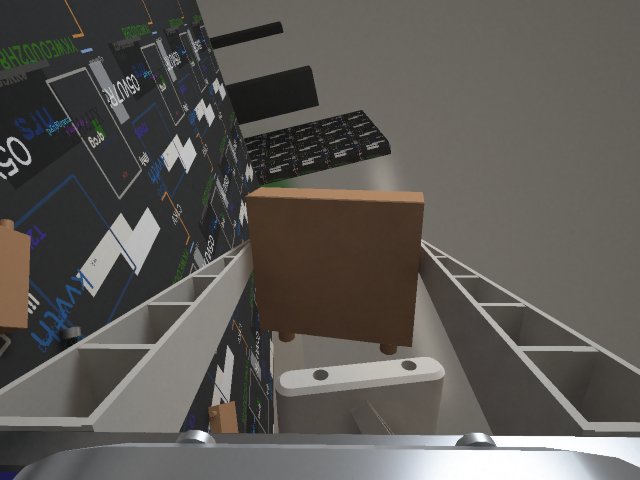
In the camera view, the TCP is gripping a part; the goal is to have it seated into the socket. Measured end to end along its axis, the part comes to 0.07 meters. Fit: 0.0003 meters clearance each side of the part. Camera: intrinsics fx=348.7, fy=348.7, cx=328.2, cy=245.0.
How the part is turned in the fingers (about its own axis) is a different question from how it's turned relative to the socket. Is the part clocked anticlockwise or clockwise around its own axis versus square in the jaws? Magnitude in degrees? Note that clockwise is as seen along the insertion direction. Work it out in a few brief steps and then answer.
Across its leading end, its midline runs from (279, 337) to (396, 351)
Square in the fingers, that would run from (276, 344) to (395, 343)
So it's rolled about 11° clockwise
Answer: 11° clockwise

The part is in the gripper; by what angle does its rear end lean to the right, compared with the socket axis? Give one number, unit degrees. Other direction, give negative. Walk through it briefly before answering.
Leading end at (336, 343)
50 mm back along its center line: (334, 242)
If it were straight, that would be at (336, 241)
The difference has a component of 1.2 px to the left
At about 2.45 px/mm, that's 1.2 / 2.45 = 0.5 mm
Its rear end leans asin(0.5 / 50) = 1° that way, so its leading end points to the right
Answer: -1

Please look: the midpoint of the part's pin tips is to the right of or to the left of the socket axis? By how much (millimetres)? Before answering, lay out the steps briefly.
Leading end at (336, 343), socket at (365, 370)
Gap along the axis ≈ 26.3 mm
Pushed straight in, it lands at (336, 389)
Its miss has a component of 29.1 px to the left
Scale that way ≈ 1.99 px/mm
Offset = 29.1 / 1.99 = 14.6 mm
Answer: 14.6 mm left

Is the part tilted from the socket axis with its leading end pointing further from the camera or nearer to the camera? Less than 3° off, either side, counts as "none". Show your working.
Leading end at (336, 343)
50 mm back along its center line: (334, 242)
If it were straight, that would be at (336, 241)
The difference has a component of 1.7 px nearer to the camera
At about 0.82 px/mm, that's 1.7 / 0.82 = 2.1 mm
Its rear end leans asin(2.1 / 50) = 2° that way, so its leading end points further from the camera
Answer: none

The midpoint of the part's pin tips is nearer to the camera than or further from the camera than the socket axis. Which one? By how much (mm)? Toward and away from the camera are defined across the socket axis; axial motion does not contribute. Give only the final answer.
15.1 mm nearer

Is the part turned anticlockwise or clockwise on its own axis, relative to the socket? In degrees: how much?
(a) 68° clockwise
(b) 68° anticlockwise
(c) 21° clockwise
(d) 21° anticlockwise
c

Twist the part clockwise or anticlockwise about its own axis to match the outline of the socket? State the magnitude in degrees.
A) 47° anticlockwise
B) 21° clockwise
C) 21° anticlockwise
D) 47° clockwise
C

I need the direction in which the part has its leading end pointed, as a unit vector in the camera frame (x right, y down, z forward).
[0.02, 0.93, 0.38]
